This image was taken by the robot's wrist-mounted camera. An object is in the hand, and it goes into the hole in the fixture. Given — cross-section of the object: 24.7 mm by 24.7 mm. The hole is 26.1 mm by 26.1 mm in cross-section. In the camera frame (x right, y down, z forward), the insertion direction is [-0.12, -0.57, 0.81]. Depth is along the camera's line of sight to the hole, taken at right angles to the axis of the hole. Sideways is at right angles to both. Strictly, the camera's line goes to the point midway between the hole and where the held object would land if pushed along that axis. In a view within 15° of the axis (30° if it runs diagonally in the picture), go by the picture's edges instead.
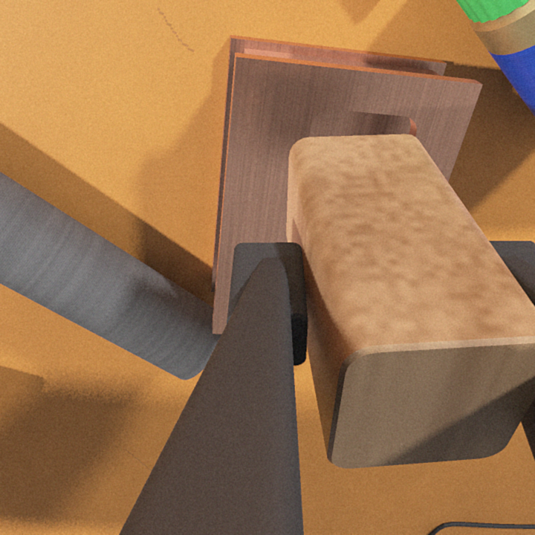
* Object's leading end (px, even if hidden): (349, 193)
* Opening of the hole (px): (356, 165)
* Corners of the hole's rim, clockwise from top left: (314, 107), (421, 117), (392, 215), (296, 209)
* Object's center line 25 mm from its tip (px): (381, 276)
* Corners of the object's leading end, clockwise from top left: (292, 139), (420, 135), (398, 239), (288, 243)
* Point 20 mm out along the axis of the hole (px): (380, 202)
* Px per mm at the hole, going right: 4.2
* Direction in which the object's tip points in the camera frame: [-0.08, -0.64, 0.76]
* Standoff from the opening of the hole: 25.8 mm
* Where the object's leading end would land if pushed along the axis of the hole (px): (323, 145)

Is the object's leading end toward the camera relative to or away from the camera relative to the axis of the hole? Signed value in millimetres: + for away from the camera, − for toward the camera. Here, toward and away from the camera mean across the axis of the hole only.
-9.4

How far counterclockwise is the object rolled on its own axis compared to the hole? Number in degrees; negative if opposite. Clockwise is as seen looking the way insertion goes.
7.6

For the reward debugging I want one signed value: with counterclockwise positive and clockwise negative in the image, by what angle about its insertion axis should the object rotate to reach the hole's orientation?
-7.6°

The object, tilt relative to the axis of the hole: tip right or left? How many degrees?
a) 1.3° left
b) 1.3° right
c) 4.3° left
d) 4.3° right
d

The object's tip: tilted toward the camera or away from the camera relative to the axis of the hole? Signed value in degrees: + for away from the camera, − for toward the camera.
-3.3

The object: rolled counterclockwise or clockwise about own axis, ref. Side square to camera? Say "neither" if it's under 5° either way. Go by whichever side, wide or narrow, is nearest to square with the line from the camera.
Clockwise
